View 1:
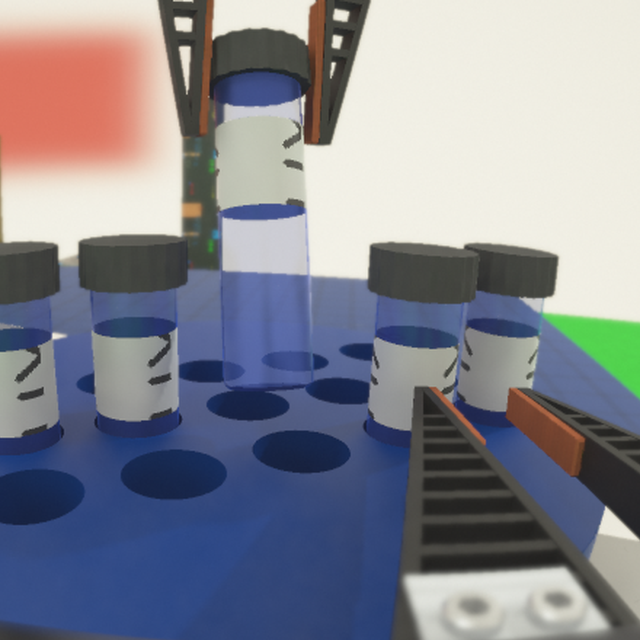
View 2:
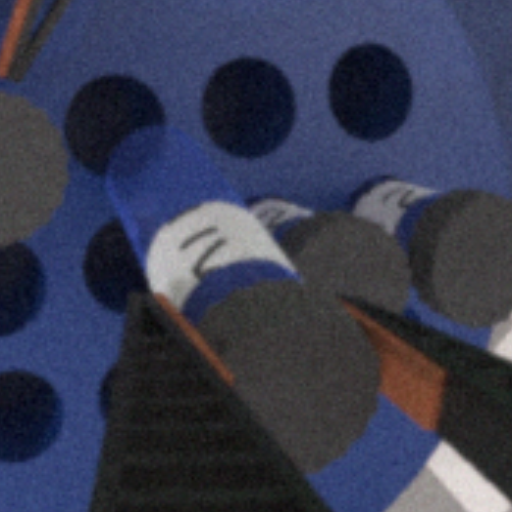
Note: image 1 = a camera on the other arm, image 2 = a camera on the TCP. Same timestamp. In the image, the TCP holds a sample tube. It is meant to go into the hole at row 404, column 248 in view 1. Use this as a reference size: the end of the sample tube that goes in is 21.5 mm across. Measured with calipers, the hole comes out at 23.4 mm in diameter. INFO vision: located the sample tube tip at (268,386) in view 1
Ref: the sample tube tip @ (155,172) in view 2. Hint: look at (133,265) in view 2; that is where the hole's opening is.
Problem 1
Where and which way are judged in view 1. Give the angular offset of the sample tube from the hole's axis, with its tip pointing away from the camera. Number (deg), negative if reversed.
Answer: -14
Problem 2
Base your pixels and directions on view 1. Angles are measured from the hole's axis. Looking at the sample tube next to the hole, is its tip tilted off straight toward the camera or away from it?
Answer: Its tip is tilted off toward the camera.
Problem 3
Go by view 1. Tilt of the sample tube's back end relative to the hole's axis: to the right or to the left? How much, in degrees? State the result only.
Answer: 4 deg left
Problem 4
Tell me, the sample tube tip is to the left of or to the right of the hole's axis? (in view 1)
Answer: Right
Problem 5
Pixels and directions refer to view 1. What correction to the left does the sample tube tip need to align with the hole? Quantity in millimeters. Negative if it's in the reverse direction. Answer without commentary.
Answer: 5.3
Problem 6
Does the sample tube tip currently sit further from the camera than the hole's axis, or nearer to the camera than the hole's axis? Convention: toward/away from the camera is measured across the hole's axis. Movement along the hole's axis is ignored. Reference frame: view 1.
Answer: Nearer
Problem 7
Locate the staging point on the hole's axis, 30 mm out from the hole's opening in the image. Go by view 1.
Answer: (250,299)
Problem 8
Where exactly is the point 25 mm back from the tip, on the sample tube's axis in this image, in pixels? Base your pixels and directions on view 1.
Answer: (265,282)
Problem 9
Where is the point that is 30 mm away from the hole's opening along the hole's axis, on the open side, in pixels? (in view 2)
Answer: (166,296)
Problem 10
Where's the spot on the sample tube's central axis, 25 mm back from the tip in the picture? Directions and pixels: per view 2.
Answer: (184,221)
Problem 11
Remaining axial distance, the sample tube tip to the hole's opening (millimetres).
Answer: 13.3 mm
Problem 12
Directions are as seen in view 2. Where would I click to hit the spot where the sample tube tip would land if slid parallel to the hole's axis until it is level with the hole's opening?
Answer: (141,166)
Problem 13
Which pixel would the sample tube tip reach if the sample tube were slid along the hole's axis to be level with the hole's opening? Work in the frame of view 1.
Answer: (267,437)
